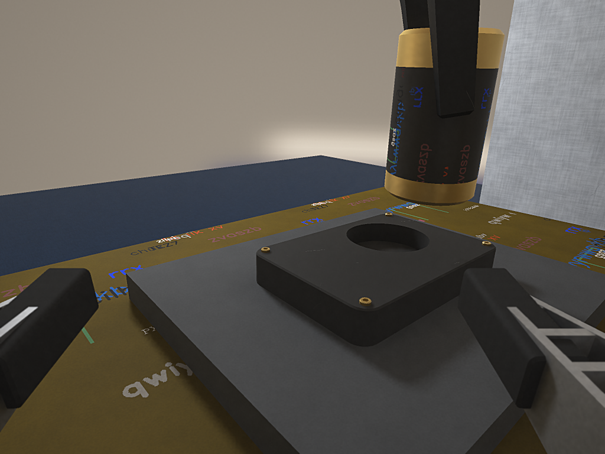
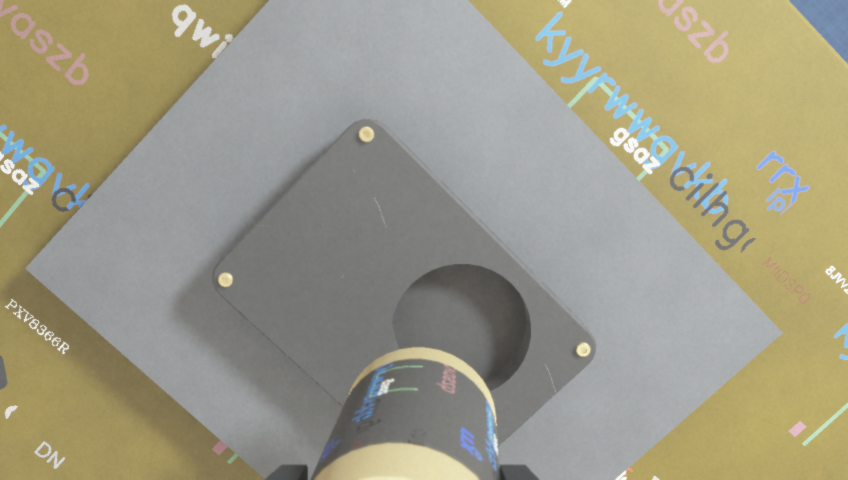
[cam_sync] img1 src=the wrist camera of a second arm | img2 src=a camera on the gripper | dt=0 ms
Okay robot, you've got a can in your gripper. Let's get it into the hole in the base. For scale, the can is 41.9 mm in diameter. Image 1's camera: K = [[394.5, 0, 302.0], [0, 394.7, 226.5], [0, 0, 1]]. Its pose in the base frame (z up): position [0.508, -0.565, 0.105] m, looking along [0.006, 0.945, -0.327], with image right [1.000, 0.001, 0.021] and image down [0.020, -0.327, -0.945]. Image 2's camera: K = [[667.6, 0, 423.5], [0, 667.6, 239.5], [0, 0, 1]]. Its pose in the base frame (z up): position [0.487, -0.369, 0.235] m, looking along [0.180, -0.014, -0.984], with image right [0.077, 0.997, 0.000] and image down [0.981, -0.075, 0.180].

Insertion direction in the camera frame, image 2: [0.00, -0.18, 0.98]
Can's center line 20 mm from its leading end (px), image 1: (433, 151)

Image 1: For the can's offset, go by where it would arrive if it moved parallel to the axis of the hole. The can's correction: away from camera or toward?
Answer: Away from the camera.

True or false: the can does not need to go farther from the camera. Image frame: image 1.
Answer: False

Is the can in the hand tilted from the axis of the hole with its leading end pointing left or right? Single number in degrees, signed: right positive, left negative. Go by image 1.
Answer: -0.6
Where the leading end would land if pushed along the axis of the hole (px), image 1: (420, 246)
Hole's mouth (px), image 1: (387, 236)
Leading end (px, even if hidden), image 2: (420, 416)
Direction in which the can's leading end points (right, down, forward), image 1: [-0.01, 0.92, 0.39]
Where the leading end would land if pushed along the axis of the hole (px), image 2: (420, 377)

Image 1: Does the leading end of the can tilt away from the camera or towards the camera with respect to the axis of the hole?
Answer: Away

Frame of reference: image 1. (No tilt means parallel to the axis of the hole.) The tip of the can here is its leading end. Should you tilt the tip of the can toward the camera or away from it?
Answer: toward
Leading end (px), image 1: (427, 192)
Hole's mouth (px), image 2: (461, 332)
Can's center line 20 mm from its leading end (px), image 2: (414, 451)

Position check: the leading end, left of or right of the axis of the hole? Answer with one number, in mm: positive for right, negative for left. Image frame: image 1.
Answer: 18

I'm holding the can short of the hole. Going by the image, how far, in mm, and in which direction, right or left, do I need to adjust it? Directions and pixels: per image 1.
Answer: 18 mm, left
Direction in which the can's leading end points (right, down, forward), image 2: [0.07, -0.18, 0.98]
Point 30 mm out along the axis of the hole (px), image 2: (467, 366)
